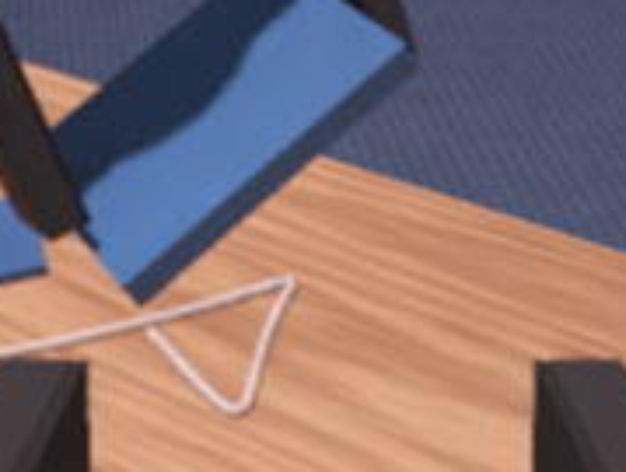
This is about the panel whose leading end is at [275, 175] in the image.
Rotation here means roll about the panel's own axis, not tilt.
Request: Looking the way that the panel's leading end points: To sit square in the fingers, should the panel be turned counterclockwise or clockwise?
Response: counterclockwise
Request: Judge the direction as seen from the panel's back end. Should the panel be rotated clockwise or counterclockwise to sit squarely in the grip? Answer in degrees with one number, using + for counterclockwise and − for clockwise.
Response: 16
